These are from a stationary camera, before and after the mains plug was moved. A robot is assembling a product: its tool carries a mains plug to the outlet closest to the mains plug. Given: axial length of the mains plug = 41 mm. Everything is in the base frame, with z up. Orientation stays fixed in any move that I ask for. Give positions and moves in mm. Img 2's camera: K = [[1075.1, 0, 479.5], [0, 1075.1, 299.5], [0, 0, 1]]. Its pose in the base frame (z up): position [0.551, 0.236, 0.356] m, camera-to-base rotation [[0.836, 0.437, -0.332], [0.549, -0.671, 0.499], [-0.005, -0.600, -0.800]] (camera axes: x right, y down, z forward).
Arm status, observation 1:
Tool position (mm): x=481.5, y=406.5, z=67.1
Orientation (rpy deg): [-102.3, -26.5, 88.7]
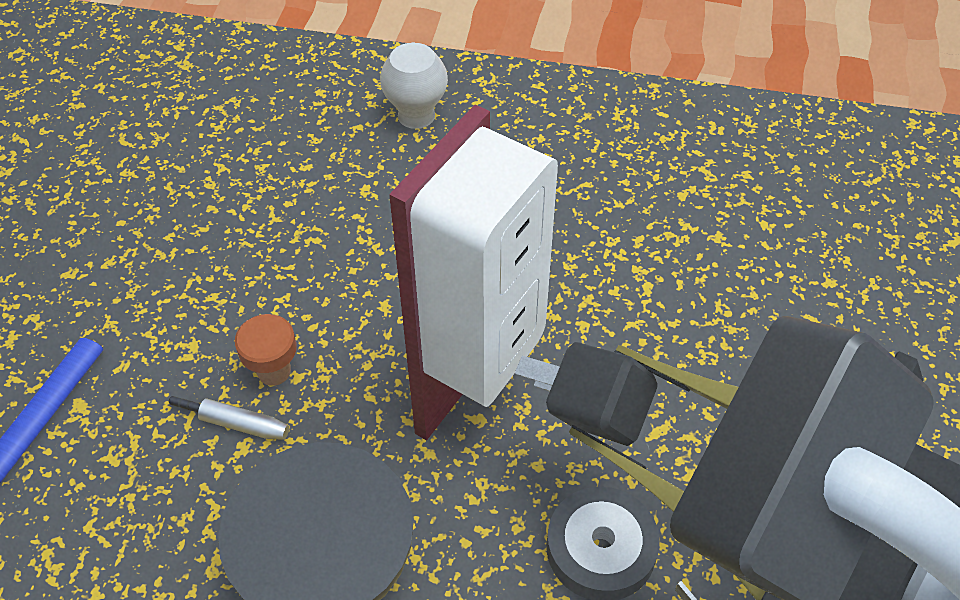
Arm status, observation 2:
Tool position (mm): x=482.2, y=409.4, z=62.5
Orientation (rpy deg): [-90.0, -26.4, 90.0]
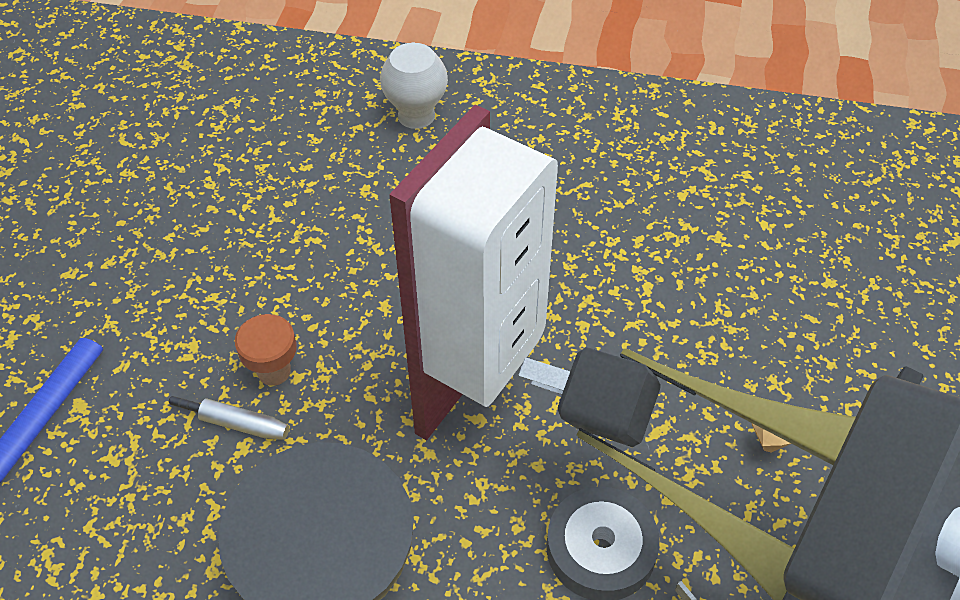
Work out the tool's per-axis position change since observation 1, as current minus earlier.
x=0.7, y=2.9, z=-4.6
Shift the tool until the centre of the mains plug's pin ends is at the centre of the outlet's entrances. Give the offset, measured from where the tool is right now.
x=-9.5, y=9.0, z=7.0
